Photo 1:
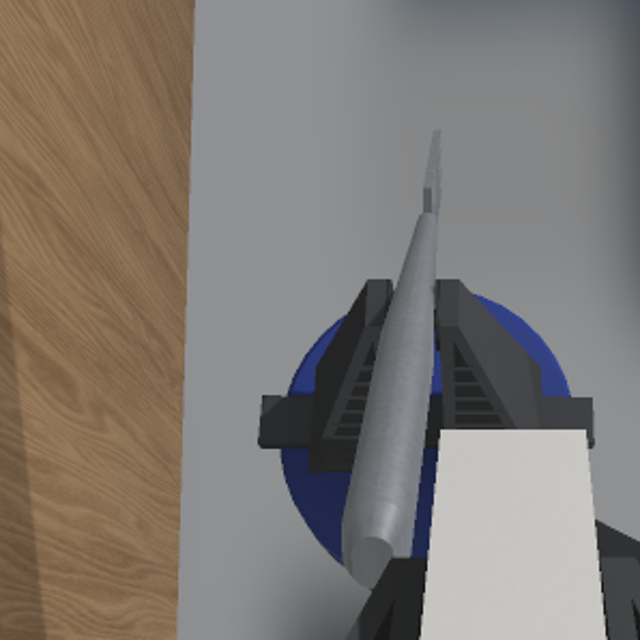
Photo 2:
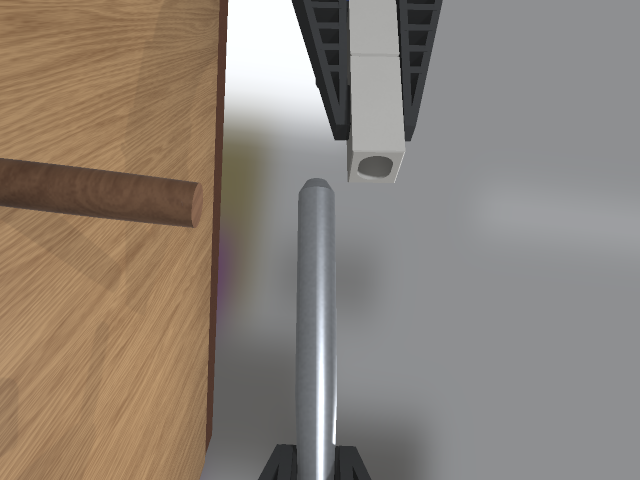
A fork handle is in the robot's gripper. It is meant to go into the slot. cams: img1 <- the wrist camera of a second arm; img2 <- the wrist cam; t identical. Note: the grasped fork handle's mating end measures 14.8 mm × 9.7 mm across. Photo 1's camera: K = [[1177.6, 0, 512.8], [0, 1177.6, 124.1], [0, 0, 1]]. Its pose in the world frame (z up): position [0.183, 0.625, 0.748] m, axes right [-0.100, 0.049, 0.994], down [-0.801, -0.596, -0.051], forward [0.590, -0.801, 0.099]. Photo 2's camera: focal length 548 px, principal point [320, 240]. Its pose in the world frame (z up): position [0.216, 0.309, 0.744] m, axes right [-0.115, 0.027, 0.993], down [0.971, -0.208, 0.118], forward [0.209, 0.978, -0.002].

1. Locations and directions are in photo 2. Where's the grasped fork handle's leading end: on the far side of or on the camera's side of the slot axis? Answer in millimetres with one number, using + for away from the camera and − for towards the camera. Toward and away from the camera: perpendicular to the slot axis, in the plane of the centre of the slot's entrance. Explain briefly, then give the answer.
Photo 2: leading end at [316, 185], slot at [374, 168]
Photo 1: leading end at [372, 562], slot at [513, 505]
Let g be the gap along the axis, d the offset away from photo 2's camera, and s the offset to the right in photo 2
s ≈ -17.3 mm
In photo 2 it looks 3.8 mm out along the axis: 0.88 g + 0.47 d + 0.03 s = 3.8
In photo 1 it looks -7.6 mm out along the axis: 0.62 g + 0.78 d - 0.07 s = -7.6
Solving: g = 19.0 mm, d = -26.4 mm
Answer: -26.4
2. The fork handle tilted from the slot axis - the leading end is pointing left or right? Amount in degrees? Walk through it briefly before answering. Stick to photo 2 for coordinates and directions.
Leading end at [316, 185]
50 mm back along its center line: [316, 373]
If it were straight, that would be at [316, 373]
The difference has a component of 0.1 px right
At about 4.19 px/mm, that's 0.1 / 4.19 = 0.0 mm
Its tail end leans asin(0.0 / 50) = 0° that way
Answer: 0°
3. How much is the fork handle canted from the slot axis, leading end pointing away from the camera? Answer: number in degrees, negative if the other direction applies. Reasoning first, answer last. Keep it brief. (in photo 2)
If it were straight, the fork handle would be seen about 63° from end-on
It's seen about 63° from end-on
Its tail end leans 63 - 63 = 0°
Answer: 0
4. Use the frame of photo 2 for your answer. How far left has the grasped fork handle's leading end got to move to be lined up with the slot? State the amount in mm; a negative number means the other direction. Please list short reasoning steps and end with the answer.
Leading end at [316, 185], slot at [374, 168]
Gap along the axis ≈ 18.9 mm
Pushed straight in, it lands at [316, 125]
Its miss has a component of 56.9 px left
Scale that way ≈ 3.28 px/mm
Offset = 56.9 / 3.28 = 17.3 mm
Answer: -17.3
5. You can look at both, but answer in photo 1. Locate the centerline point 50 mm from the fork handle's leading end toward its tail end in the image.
[404, 368]
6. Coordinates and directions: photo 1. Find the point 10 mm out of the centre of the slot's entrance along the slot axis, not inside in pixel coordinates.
[513, 452]
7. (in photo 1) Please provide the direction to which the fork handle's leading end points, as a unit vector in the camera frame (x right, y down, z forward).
[0.00, 0.34, -0.94]
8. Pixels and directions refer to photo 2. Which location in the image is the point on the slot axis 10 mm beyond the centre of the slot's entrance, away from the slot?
[376, 196]
